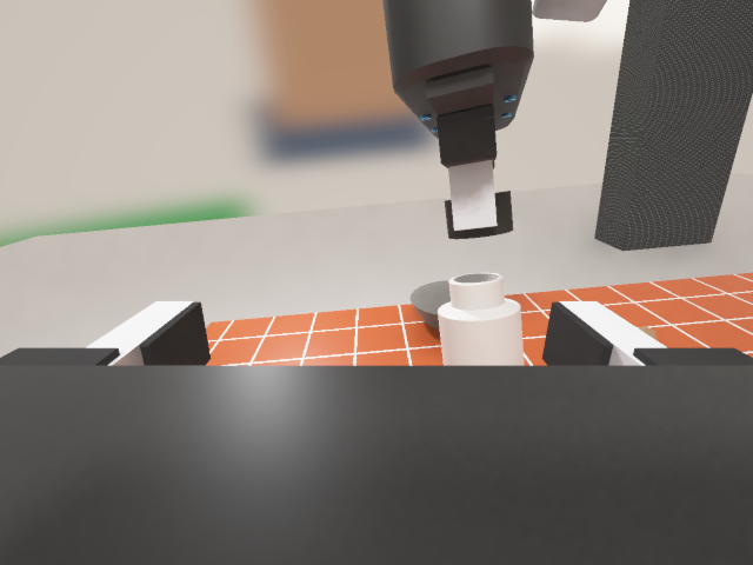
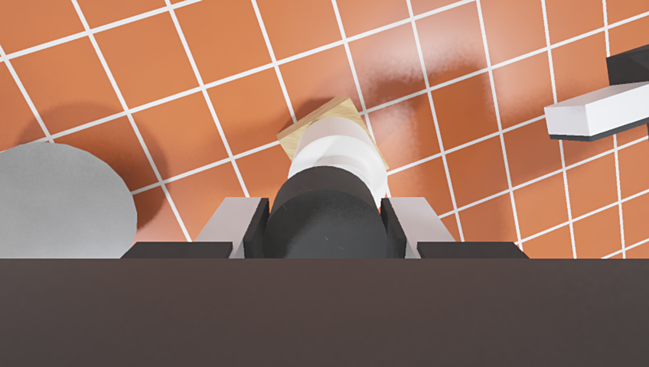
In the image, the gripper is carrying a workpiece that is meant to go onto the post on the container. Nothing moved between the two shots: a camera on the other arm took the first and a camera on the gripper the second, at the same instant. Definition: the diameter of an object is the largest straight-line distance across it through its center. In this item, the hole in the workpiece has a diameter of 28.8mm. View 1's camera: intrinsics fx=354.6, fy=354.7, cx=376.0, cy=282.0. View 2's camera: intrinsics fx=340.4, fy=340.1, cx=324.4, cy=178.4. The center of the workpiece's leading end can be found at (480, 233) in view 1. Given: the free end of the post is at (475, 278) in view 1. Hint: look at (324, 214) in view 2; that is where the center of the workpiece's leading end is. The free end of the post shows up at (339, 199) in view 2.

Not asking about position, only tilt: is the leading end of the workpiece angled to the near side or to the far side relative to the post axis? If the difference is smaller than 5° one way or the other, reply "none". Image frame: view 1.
none
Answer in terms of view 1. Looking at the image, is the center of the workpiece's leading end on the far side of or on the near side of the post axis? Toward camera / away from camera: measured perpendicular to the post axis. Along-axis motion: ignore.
Far side
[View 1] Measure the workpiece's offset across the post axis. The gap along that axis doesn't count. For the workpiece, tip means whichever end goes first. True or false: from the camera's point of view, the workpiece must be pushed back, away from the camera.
False
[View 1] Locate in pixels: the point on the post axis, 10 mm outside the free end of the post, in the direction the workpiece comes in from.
(473, 259)
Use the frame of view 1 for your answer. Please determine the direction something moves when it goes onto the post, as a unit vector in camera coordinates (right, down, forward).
[0.14, 0.97, 0.19]
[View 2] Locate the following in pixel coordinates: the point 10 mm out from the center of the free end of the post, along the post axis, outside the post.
(340, 209)
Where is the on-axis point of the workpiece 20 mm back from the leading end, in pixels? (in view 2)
(325, 247)
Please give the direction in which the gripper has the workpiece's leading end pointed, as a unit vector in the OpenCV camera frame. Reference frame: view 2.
[-0.01, -0.34, 0.94]
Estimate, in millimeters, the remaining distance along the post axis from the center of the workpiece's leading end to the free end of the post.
22.8 mm
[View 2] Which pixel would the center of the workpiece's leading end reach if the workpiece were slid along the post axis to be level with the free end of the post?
(324, 189)
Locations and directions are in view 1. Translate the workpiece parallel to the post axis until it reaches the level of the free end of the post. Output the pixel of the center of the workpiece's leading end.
(483, 275)
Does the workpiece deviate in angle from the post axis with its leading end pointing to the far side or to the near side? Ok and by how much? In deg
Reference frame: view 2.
Near side, 1°
